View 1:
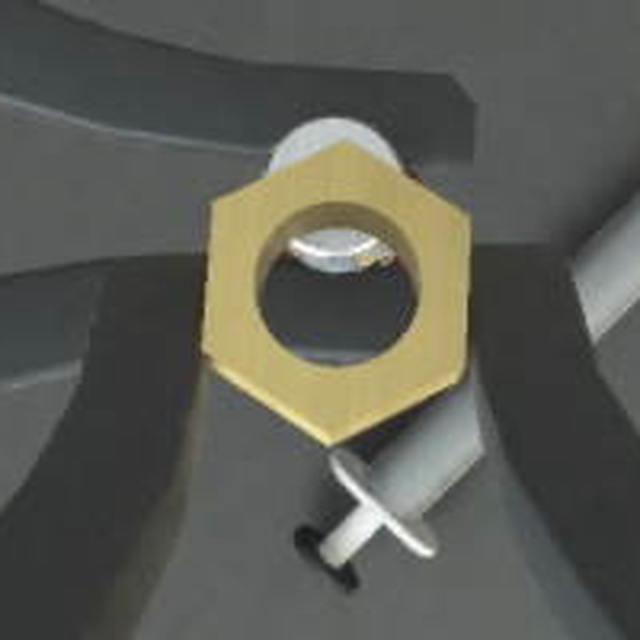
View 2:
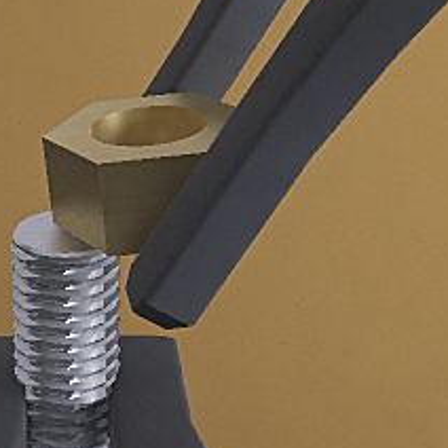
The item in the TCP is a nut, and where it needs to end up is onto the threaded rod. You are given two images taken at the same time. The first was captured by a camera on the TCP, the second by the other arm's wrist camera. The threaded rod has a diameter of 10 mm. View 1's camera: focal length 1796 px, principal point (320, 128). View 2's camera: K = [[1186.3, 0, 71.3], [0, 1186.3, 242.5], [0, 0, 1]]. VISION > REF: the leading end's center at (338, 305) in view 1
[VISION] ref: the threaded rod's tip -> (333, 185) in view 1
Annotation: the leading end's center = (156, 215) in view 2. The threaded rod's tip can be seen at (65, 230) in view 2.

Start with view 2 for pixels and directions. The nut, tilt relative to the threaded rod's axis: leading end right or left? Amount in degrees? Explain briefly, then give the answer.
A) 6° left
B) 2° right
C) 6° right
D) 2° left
Leading end at (156, 215)
10 mm back along its center line: (146, 108)
If it were straight, that would be at (159, 108)
The difference has a component of 12.4 px left
At about 11.68 px/mm, that's 12.4 / 11.68 = 1.1 mm
Its back end leans asin(1.1 / 10) = 6° that way, so its leading end points right
Final answer: C
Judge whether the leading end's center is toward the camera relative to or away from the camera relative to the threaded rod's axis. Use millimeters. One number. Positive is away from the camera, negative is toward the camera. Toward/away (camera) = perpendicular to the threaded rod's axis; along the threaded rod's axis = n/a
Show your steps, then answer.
Leading end at (156, 215), threaded rod at (65, 230)
Gap along the axis ≈ 1.1 mm
Pushed straight on, it lands at (156, 226)
Its miss has a component of 5.5 px away from the camera
Scale that way ≈ 4.72 px/mm
Offset = 5.5 / 4.72 = 1.2 mm
Final answer: 1.2
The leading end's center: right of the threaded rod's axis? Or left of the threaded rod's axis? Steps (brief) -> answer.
Leading end at (156, 215), threaded rod at (65, 230)
Gap along the axis ≈ 1.1 mm
Pushed straight on, it lands at (156, 226)
Its miss has a component of 90.1 px right
Scale that way ≈ 11.19 px/mm
Offset = 90.1 / 11.19 = 8.1 mm
Final answer: right
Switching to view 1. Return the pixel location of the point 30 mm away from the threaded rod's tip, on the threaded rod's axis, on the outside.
(313, 113)
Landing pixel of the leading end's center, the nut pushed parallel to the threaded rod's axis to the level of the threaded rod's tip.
(338, 306)
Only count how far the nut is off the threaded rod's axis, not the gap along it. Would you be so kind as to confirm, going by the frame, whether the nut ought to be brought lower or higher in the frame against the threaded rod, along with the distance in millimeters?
Higher, 8.1 mm
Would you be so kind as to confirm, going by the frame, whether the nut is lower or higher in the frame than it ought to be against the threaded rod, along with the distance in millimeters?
Lower, 8.1 mm
